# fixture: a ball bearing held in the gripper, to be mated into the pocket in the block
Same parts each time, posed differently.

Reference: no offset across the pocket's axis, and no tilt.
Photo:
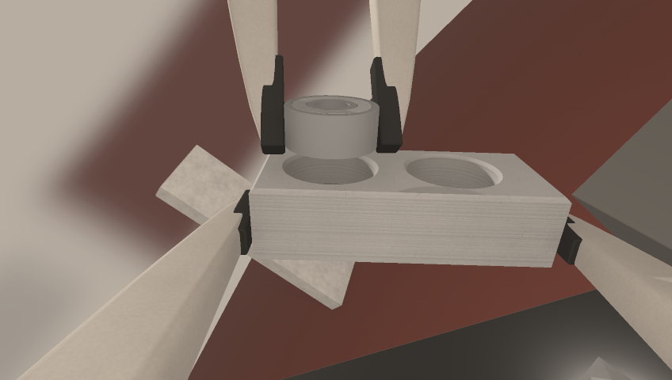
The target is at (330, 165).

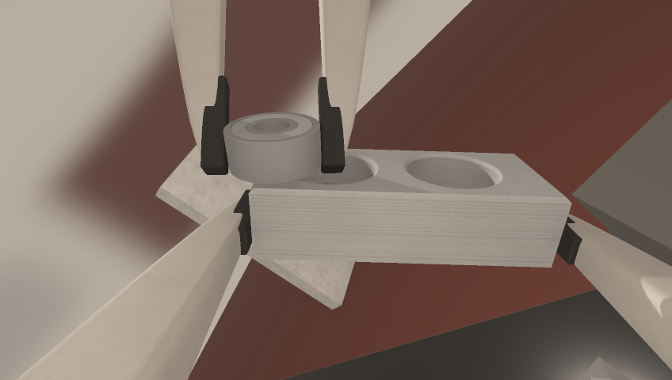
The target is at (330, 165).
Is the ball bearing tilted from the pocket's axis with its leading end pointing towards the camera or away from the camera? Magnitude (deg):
away, 3°

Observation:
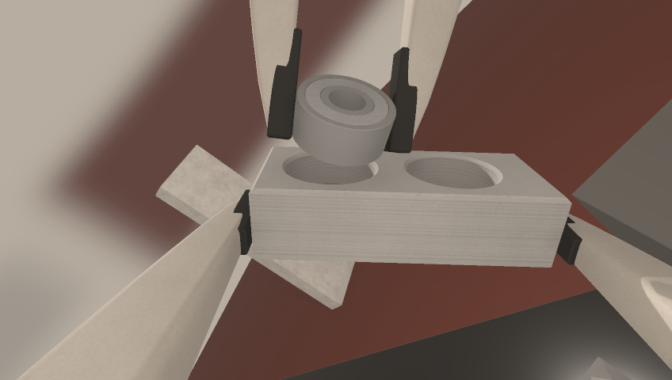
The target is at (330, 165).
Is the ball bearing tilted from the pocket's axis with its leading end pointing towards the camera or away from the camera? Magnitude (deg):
away, 18°

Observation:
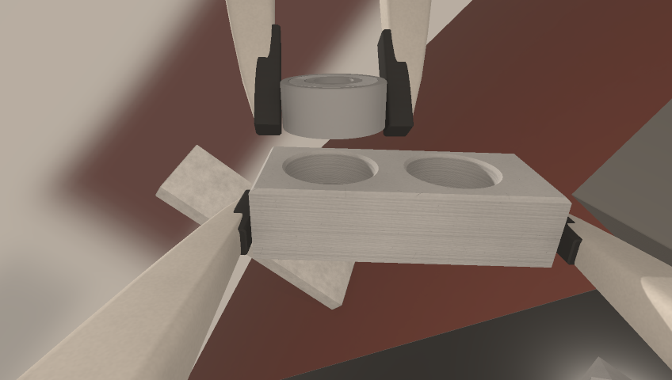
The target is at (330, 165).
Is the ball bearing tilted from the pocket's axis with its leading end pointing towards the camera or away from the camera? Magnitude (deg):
towards, 1°
